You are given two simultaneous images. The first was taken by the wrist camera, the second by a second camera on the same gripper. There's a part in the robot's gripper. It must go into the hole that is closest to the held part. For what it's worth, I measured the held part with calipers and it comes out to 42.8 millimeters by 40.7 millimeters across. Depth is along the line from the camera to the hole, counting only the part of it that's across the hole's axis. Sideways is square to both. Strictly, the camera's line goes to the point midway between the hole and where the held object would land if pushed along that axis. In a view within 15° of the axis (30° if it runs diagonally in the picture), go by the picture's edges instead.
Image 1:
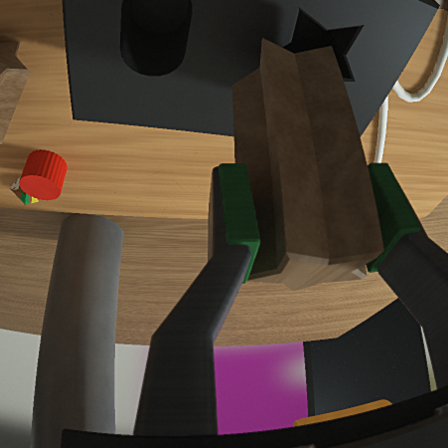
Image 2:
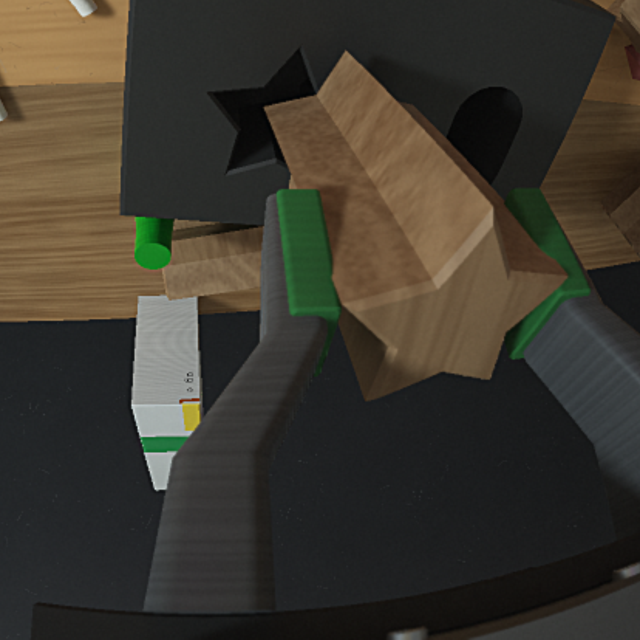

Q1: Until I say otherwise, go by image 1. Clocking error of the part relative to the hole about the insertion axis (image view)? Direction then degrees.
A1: CCW 7 deg

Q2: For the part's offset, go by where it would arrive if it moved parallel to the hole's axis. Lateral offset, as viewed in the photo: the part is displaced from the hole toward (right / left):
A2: Left

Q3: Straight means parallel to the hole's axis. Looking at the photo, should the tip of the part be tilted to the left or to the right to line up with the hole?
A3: To the left.

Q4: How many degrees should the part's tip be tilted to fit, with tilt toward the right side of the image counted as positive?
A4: -5°

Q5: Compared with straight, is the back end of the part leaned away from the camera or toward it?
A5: Away from the camera

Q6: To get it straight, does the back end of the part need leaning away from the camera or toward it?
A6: Toward the camera

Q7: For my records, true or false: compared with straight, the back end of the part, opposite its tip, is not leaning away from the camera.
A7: False
